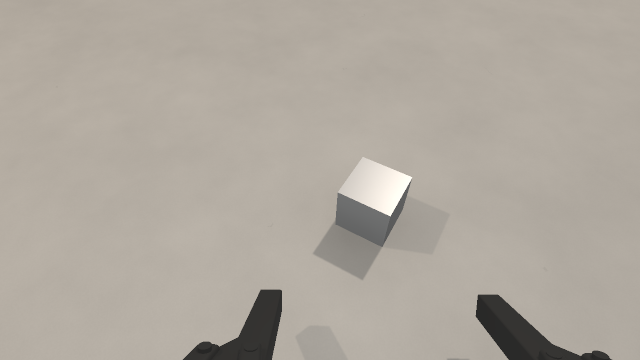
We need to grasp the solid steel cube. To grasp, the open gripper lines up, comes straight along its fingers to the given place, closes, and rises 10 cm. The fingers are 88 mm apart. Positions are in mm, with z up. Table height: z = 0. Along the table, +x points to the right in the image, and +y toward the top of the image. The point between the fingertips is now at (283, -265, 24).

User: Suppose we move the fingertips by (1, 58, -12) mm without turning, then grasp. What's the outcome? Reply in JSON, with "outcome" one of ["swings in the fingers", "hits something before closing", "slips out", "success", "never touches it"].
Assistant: {"outcome": "success"}

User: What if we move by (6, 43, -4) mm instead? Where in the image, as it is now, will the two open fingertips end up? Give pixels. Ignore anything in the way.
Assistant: (298, 225) and (463, 229)
